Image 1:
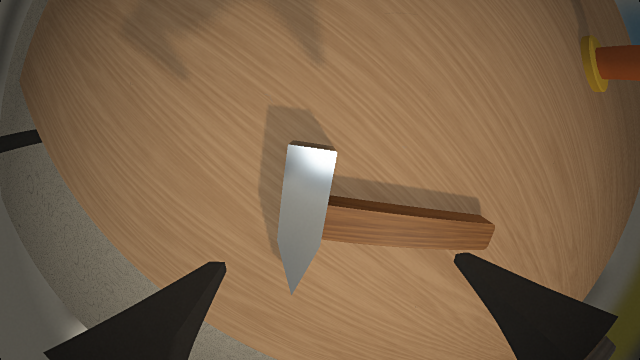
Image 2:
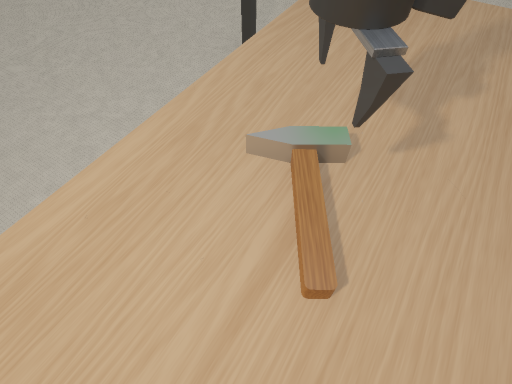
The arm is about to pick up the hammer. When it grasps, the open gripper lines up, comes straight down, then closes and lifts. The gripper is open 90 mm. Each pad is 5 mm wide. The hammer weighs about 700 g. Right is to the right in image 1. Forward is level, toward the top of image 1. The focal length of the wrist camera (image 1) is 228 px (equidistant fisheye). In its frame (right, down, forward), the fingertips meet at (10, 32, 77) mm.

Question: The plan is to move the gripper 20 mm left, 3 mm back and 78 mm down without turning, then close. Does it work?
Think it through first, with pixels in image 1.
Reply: Open fingertips: (240, 201) and (369, 200)
Their height above the table: 22 mm
Way in: clear.
The fingers overlap it by 8 mm from their tips.
Width at the pads: 30 mm
Once gripped, the pads press on it about 10° from head-on.
Weight: about 700 g
Center of mass: (313, 212), 11 mm horizontally from the middle of where it's gripped
The pads can hold that.
Answer: Yes.

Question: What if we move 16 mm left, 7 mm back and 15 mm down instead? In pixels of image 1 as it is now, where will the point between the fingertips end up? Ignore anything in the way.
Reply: (304, 262)

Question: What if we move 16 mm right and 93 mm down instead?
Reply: (352, 190)
